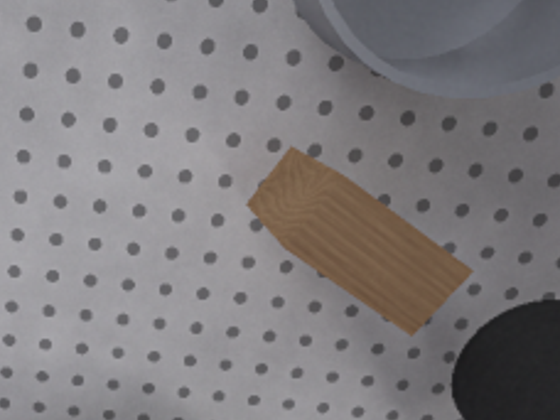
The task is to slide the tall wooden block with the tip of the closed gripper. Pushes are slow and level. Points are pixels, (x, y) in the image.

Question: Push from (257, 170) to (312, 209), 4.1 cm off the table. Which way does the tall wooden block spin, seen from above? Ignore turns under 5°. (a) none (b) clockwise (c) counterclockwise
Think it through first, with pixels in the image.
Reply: In the image, it goes mostly right.
The center of mass is at (346, 234). Projected to the push's height, it's at (355, 240).
The push's line passes through the center of mass.
Pushing right, through the center of mass, slides it with almost no turn.
Answer: a
